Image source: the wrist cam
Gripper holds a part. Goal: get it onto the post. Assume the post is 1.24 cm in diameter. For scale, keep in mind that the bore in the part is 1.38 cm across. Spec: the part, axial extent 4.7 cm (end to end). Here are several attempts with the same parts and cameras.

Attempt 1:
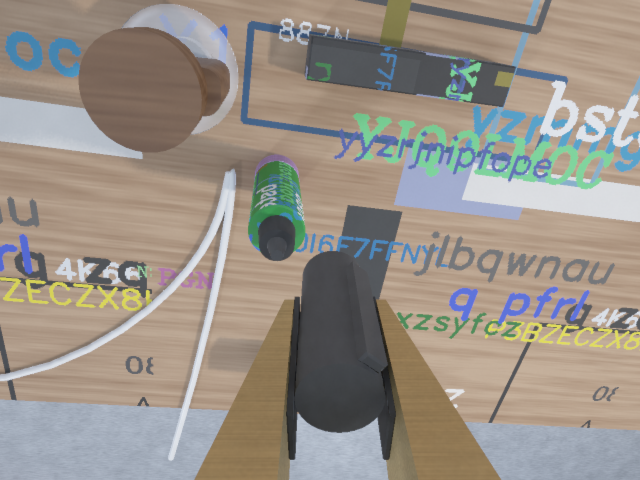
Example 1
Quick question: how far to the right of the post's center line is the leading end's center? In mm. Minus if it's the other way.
15.2
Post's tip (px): (276, 255)
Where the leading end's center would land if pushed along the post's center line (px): (327, 256)

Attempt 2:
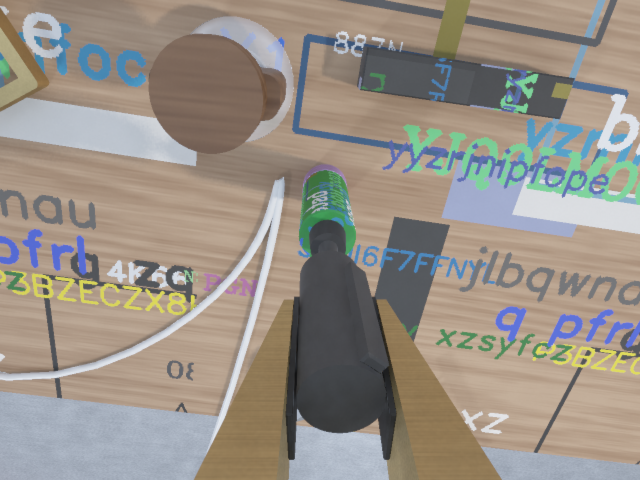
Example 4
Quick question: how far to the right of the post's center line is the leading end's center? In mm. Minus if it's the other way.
0.0
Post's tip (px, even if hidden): (328, 258)
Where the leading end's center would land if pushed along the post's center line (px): (328, 260)
